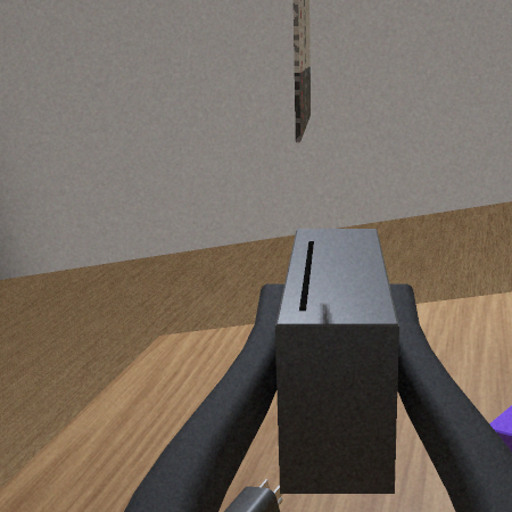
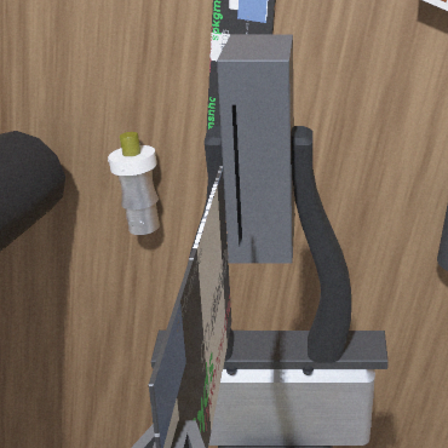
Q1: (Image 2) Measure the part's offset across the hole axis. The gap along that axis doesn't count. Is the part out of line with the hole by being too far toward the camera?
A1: No
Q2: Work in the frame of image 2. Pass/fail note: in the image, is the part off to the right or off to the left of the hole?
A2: Off to the right
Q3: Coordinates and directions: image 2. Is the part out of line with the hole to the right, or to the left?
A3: right
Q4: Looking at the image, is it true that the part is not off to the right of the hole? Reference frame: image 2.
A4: No
